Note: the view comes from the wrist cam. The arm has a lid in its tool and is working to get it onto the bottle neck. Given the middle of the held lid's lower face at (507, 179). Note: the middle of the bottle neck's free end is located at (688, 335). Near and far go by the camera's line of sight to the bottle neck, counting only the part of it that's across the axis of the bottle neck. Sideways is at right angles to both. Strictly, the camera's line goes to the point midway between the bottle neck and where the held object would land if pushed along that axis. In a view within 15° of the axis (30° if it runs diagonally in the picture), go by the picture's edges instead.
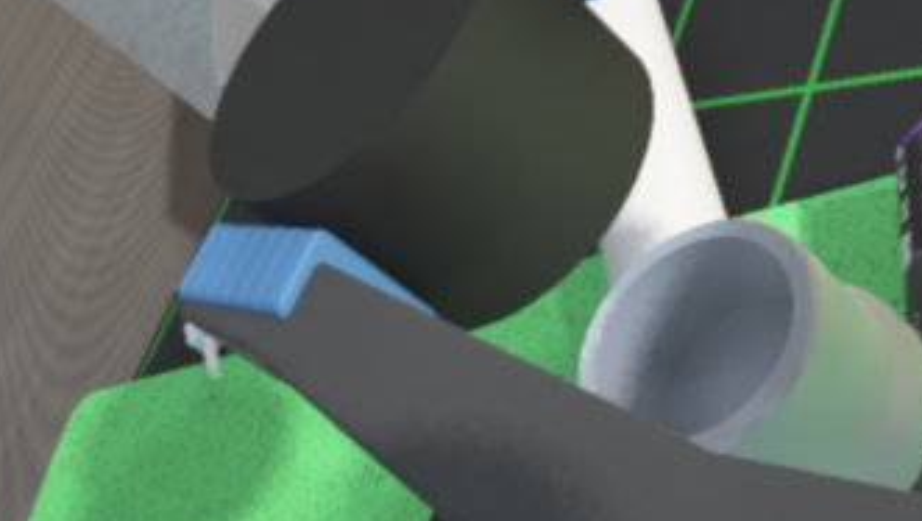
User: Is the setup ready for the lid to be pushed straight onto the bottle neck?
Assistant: Yes. It's lined up and straight, so guide it straight on.
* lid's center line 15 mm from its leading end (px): (413, 99)
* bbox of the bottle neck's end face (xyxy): [579, 220, 812, 459]
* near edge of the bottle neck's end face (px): (769, 403)
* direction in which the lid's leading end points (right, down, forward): [0.69, 0.55, 0.47]
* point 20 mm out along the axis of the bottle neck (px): (586, 247)
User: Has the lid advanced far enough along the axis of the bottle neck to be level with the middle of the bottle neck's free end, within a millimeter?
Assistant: no
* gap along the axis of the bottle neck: 34.2 mm
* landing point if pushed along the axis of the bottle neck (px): (690, 335)
